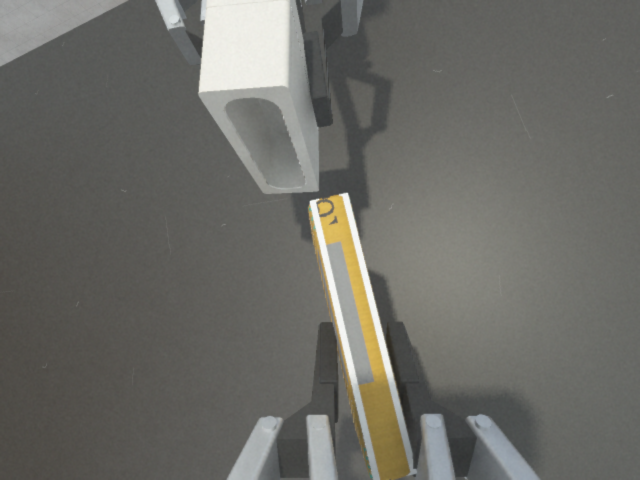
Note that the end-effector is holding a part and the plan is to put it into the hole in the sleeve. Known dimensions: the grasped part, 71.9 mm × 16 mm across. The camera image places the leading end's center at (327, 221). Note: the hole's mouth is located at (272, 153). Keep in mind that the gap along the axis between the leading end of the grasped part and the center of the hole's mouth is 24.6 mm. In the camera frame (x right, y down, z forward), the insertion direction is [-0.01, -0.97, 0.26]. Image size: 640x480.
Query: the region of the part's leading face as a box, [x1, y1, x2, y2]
[309, 195, 346, 238]
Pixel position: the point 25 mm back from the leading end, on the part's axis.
(340, 275)
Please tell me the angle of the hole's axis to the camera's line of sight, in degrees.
62
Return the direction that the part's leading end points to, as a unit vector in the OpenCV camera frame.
[-0.22, -0.96, 0.19]
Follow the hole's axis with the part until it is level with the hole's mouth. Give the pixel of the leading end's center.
(327, 170)
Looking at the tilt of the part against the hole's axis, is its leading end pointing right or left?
Left
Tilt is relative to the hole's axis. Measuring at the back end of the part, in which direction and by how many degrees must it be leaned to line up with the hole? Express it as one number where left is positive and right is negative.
+13°
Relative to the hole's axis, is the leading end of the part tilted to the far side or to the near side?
Near side
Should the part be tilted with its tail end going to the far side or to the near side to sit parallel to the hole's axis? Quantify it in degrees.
3° to the near side
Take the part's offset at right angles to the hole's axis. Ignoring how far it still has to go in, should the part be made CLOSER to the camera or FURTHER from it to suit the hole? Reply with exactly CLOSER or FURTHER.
CLOSER
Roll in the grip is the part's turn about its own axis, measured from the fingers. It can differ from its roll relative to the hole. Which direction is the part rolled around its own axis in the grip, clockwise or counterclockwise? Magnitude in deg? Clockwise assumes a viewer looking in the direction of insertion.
0°
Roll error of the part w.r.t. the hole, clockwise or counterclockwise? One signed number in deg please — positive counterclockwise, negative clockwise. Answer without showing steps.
-6
